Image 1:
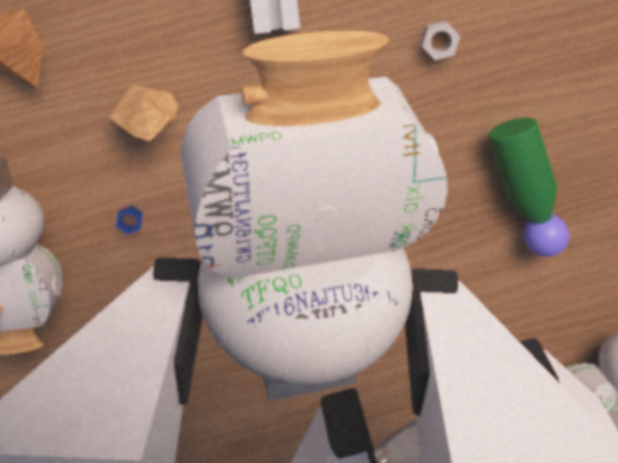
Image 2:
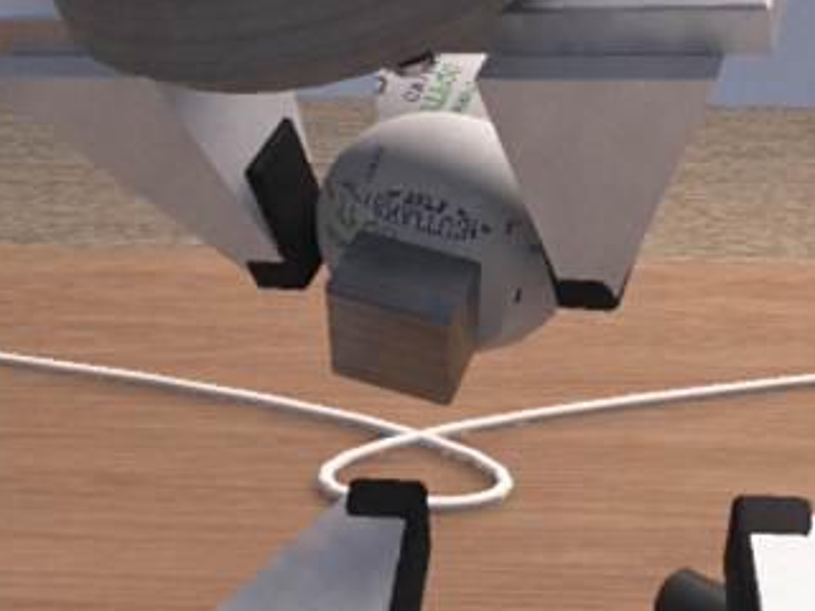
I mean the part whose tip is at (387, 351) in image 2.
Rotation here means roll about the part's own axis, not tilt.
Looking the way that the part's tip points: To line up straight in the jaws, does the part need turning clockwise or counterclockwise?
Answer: Clockwise

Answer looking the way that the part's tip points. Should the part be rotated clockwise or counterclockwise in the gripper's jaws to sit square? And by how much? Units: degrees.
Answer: Clockwise, 16 degrees

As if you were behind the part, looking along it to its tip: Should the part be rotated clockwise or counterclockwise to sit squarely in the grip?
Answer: Clockwise

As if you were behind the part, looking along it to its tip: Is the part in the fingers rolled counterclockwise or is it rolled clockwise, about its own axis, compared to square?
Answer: Counterclockwise
